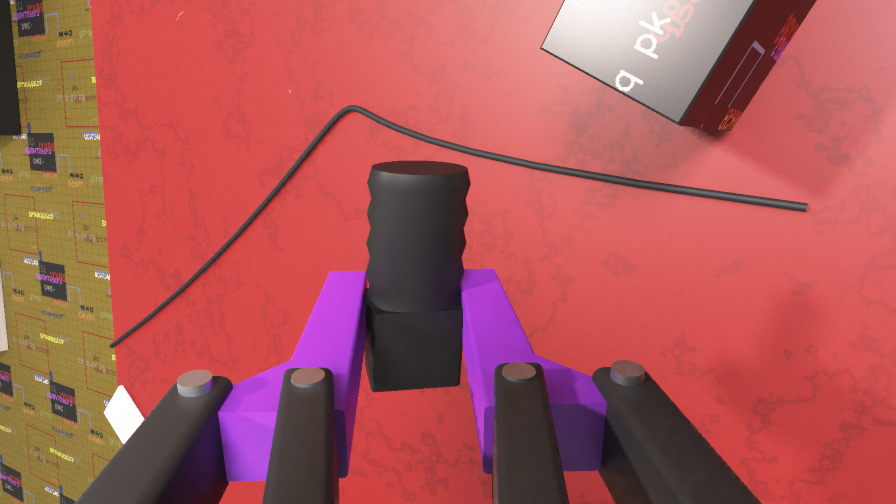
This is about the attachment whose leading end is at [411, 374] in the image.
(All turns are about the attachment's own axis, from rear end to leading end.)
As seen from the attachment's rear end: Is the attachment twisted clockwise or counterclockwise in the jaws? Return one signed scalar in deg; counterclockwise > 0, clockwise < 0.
10

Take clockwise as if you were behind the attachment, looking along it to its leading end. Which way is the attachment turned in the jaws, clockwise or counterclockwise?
counterclockwise
